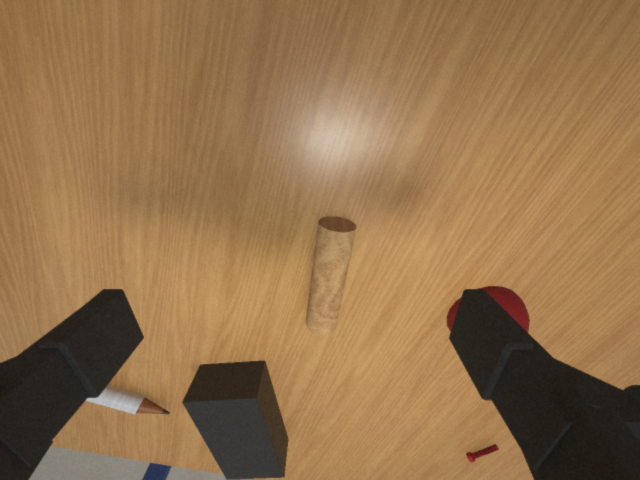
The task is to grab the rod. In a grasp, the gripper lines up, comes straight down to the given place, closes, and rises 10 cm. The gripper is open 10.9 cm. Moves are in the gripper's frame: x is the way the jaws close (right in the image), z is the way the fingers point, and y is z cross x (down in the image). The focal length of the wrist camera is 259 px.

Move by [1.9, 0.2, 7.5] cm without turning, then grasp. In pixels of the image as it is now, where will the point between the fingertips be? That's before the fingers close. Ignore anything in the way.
[337, 228]

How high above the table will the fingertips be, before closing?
2.3 cm

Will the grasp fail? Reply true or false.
true
